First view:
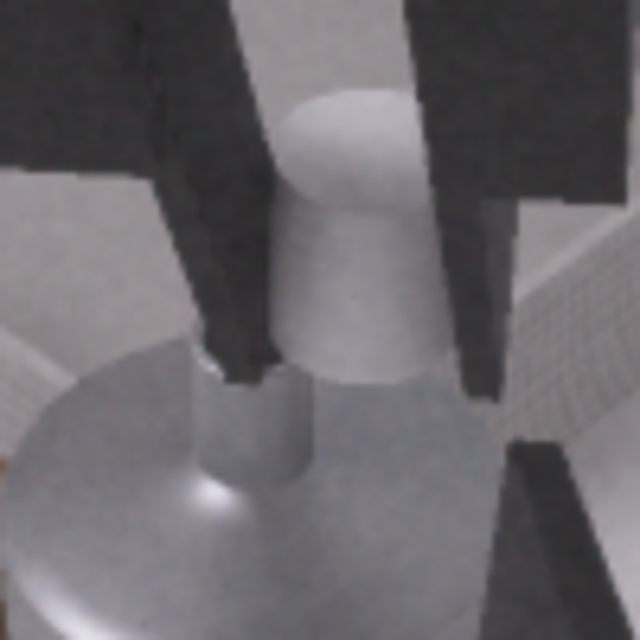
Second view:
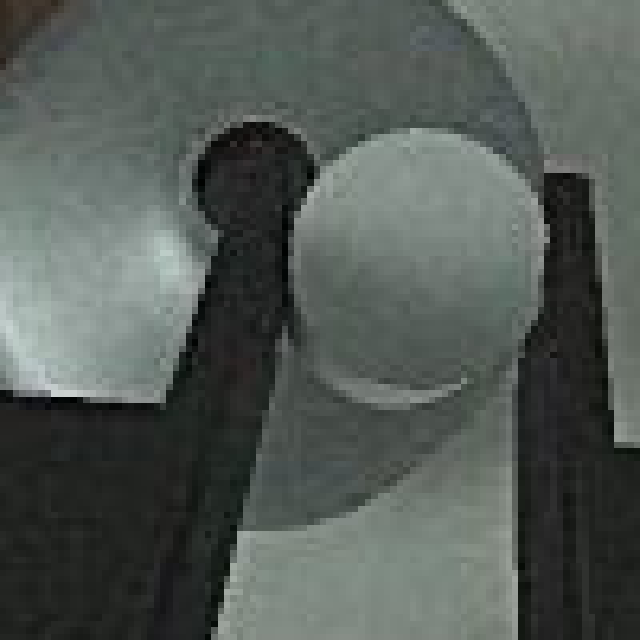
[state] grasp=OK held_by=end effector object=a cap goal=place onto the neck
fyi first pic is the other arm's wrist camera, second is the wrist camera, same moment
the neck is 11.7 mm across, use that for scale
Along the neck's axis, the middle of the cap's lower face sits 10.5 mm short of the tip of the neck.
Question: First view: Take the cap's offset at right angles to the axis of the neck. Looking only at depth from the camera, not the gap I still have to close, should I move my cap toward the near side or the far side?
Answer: Toward the far side.
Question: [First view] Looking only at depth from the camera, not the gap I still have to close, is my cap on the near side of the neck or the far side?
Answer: It's on the near side.
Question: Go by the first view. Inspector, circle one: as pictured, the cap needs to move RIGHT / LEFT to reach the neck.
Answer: Left
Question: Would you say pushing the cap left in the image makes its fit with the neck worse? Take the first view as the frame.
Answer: No
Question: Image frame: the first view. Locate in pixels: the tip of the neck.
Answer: [252, 335]
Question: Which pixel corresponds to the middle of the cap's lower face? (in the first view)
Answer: [363, 321]
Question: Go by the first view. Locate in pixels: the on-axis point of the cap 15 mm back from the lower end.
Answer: [371, 191]
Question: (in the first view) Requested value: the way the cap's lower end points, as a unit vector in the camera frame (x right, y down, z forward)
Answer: [-0.07, 0.78, 0.62]
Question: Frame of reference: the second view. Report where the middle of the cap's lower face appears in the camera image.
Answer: [396, 288]
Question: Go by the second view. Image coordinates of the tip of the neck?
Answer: [255, 181]
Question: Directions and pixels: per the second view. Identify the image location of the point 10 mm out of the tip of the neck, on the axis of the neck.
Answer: [254, 161]
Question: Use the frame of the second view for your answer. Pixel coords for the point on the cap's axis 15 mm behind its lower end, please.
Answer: [415, 265]
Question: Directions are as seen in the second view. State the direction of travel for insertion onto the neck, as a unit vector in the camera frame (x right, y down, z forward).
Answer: [-0.18, 0.23, 0.95]
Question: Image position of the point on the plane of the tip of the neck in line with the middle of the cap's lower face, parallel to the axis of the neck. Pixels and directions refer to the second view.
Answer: [390, 303]
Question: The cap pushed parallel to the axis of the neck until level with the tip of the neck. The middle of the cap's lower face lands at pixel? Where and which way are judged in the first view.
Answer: [362, 407]
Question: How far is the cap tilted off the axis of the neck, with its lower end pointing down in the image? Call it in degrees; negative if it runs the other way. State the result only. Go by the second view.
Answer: 0
